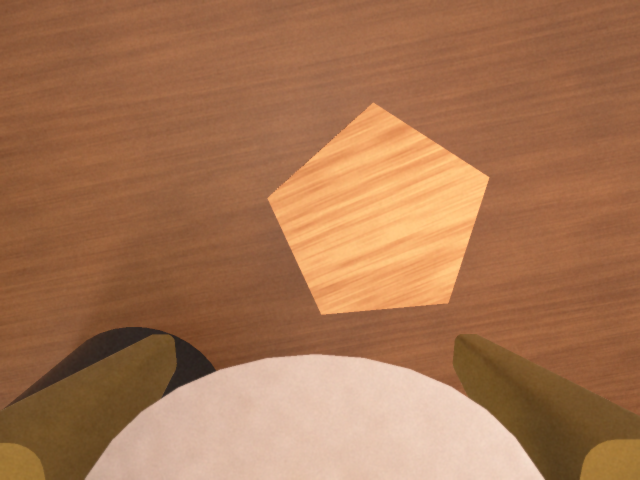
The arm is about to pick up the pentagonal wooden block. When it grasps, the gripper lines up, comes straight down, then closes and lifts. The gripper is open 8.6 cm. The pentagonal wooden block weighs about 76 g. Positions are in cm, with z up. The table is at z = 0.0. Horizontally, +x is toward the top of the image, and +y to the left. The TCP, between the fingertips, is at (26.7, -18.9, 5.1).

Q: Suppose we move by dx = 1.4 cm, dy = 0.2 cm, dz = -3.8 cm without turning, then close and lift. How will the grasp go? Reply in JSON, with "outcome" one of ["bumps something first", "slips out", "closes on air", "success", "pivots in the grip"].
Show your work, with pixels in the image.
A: Open fingertips: (202, 269) and (417, 269)
Their height above the table: 1.3 cm
Way in: a finger hits the pentagonal wooden block at (441, 303).
Answer: {"outcome": "bumps something first"}
